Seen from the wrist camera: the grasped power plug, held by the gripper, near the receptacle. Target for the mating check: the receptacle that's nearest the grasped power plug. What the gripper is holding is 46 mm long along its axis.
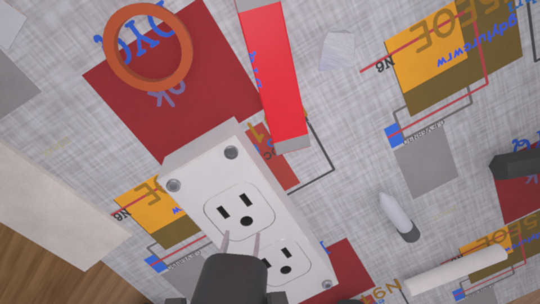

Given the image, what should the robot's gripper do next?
Tilt the grasped power plug's tail end 10° right and 4° away from the camera, pivoting on its leading end. Twist it 33° counterclockwise, as seen from its tail end. Then guide it straight in.
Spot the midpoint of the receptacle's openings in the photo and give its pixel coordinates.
[240, 213]
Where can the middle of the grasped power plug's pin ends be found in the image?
[242, 246]
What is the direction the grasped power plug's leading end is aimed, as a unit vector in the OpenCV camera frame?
[0.06, -0.39, 0.92]
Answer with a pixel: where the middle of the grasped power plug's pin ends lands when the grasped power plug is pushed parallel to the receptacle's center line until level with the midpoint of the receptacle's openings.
[240, 213]
